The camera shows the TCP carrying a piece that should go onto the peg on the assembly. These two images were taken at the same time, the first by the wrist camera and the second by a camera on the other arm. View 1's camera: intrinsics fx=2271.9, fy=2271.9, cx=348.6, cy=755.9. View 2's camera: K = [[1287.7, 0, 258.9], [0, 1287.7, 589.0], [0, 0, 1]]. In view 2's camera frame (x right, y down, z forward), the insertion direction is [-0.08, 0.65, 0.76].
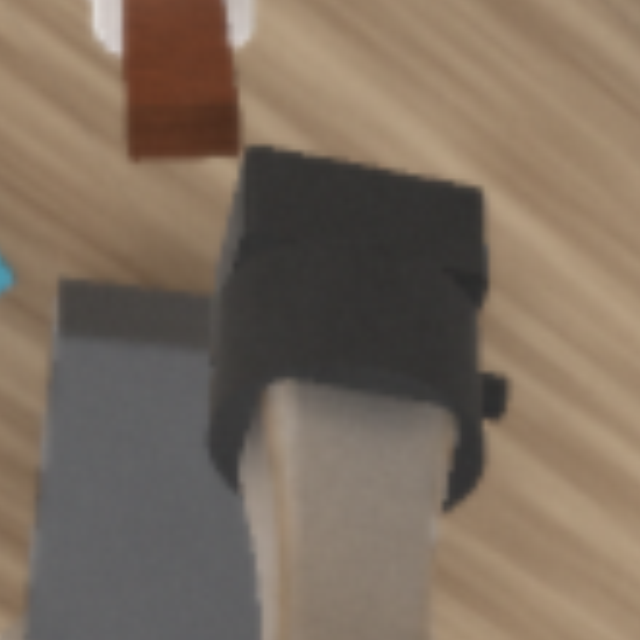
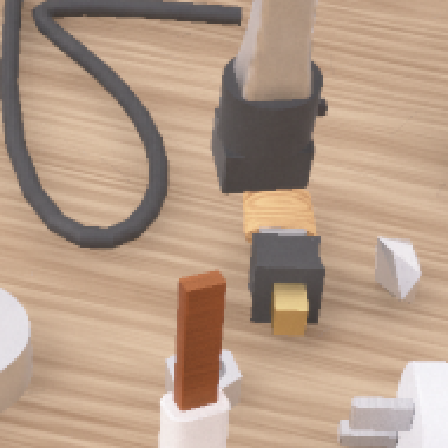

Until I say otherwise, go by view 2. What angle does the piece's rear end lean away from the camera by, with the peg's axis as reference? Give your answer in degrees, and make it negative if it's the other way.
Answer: -16
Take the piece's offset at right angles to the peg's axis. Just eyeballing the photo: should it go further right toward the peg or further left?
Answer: It should go further left.
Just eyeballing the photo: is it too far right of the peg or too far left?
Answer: It's too far right.
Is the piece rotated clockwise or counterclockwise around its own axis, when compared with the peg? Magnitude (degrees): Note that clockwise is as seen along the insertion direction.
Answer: clockwise, 13°
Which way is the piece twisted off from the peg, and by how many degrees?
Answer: Clockwise, 13°
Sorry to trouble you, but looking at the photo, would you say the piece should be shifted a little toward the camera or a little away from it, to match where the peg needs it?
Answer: toward
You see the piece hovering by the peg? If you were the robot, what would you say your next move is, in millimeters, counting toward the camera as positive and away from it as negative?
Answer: +6 mm
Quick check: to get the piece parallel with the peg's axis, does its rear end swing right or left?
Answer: left
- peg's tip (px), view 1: [183, 131]
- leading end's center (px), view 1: [347, 234]
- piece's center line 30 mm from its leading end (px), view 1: [347, 530]
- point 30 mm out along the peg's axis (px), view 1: [195, 287]
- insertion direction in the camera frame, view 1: [-0.09, -0.58, 0.81]
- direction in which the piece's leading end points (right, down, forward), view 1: [0.00, -0.78, 0.63]
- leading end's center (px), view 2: [258, 166]
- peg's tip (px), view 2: [202, 280]
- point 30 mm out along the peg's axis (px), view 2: [210, 150]
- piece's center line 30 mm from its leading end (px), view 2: [278, 46]
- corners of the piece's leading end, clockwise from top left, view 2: [209, 145], [295, 139], [308, 189], [221, 195]
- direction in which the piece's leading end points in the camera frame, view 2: [-0.11, 0.41, 0.90]
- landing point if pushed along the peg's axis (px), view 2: [249, 267]
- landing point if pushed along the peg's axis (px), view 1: [321, 116]
